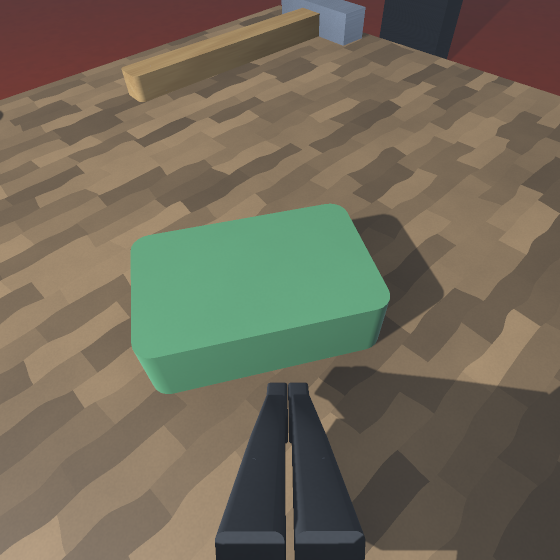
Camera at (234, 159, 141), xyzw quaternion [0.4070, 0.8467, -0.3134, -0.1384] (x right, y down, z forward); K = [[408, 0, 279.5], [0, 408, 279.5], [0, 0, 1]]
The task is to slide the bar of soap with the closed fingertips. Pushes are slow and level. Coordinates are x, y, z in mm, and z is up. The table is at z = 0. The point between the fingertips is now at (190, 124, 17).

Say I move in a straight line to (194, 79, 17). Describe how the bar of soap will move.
It slides, and turns clockwise by about 20° (seen from above).

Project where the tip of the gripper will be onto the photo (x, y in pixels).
(184, 328)

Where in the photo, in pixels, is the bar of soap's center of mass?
(255, 291)

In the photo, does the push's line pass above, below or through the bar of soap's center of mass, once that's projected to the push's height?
Below it
